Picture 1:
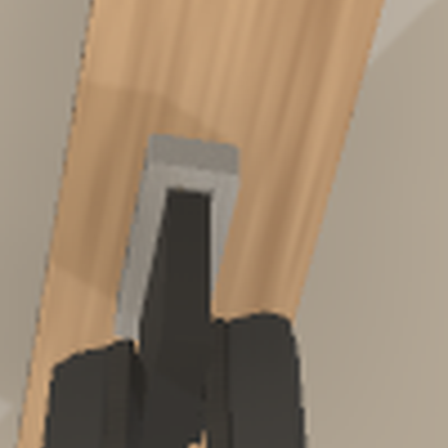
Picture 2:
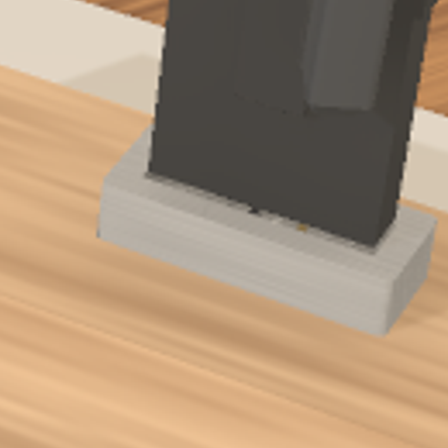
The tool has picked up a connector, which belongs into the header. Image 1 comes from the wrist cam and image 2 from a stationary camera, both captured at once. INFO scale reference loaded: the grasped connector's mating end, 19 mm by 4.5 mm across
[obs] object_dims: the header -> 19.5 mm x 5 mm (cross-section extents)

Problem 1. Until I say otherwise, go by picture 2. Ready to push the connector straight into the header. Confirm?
Yes. It's lined up and straight, so slide it straight in.
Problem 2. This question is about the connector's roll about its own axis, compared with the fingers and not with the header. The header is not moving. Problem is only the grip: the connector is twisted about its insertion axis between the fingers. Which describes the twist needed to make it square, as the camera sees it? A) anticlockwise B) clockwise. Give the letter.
A
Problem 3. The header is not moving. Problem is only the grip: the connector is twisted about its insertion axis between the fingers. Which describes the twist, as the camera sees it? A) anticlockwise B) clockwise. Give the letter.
B
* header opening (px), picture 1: (175, 258)
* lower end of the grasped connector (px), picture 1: (173, 259)
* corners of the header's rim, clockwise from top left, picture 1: (167, 184), (214, 191), (182, 328), (138, 322)
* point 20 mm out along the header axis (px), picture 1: (171, 392)
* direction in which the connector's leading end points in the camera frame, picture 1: [-0.01, -0.49, 0.87]
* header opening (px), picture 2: (268, 199)
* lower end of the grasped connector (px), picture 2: (270, 197)
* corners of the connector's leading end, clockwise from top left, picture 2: (170, 146), (395, 221), (373, 250), (147, 174)
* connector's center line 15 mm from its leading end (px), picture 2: (293, 40)
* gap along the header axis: 0.2 mm
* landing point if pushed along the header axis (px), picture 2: (269, 199)
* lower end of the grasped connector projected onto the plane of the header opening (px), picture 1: (173, 258)
